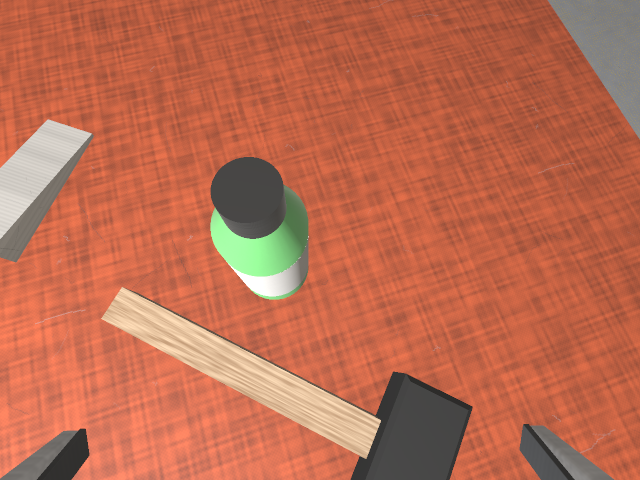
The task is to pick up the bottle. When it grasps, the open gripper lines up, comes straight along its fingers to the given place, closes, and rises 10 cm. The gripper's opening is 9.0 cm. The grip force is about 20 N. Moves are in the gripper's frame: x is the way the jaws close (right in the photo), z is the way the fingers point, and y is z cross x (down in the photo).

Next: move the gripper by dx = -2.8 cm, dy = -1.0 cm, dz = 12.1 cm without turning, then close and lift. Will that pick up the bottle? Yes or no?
Yes
